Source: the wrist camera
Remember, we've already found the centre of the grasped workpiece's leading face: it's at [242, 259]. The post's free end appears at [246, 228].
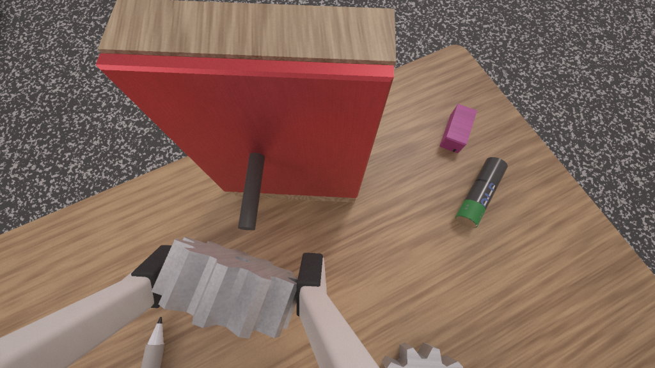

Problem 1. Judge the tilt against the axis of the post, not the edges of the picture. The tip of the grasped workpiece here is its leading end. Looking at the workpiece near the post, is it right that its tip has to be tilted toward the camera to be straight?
No
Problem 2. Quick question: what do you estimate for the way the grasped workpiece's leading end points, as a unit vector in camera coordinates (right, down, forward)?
[0.34, -0.92, 0.18]
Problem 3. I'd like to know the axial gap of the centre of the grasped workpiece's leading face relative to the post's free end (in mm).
12.0
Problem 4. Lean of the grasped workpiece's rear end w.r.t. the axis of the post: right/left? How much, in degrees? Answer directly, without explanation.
14° left
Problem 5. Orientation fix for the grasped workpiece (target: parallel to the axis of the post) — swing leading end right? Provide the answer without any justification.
No
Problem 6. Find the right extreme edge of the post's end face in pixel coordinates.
[255, 229]
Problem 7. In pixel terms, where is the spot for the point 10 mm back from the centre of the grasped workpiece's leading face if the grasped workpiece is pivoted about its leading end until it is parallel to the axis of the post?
[238, 287]
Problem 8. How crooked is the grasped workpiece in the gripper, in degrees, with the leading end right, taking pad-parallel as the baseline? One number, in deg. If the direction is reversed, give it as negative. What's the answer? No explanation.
17
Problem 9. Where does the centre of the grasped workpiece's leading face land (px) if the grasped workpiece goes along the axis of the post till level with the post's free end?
[247, 228]
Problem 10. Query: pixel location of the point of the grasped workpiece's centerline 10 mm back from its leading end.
[232, 285]
